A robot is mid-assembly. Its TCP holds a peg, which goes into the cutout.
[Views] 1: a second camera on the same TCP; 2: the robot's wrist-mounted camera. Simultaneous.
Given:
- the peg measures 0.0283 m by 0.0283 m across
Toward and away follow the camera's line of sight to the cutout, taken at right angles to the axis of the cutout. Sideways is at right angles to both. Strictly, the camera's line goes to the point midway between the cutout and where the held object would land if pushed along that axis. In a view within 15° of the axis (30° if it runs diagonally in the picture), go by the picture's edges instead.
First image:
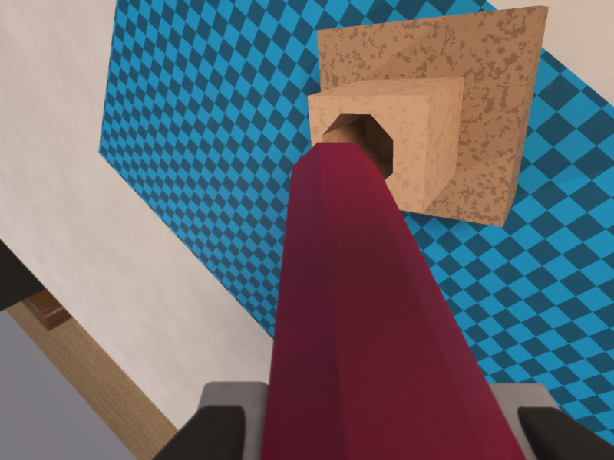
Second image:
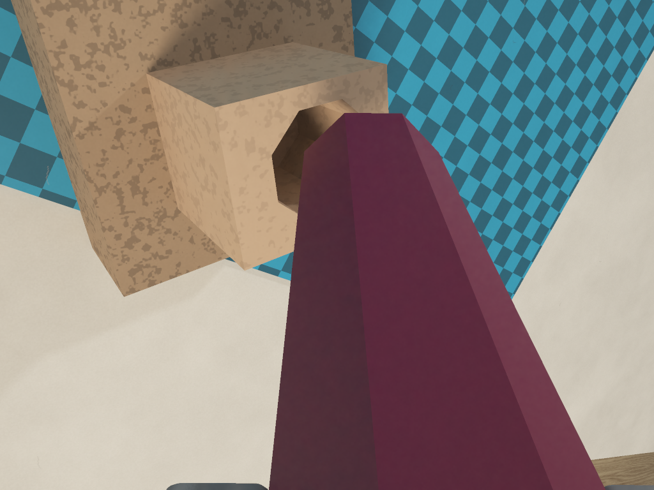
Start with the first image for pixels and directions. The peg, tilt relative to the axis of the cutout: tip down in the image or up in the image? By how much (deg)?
19° up
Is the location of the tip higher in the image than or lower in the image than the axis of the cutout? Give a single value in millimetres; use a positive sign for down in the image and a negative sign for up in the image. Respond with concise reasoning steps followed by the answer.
Tip at (334, 182), cutout at (356, 153)
Gap along the axis ≈ 21.8 mm
Pushed straight in, it lands at (362, 164)
Its miss has a component of 12.0 px down in the image
Scale that way ≈ 2.64 px/mm
Offset = 12.0 / 2.64 = 4.5 mm
Answer: 4.5
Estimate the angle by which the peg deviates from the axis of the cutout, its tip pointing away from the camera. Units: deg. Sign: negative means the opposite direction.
28
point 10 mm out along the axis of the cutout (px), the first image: (343, 161)
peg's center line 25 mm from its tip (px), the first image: (339, 215)
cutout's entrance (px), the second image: (326, 162)
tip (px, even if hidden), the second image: (370, 176)
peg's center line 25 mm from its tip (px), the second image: (378, 228)
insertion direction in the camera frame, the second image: [-0.55, -0.38, 0.75]
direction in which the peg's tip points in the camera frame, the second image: [0.00, -0.48, 0.88]
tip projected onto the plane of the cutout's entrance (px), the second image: (316, 150)
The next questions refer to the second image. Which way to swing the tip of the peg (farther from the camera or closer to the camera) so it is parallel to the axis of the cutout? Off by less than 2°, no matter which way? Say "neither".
closer
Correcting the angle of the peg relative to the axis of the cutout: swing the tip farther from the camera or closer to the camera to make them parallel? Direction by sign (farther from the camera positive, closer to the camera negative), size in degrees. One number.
-28
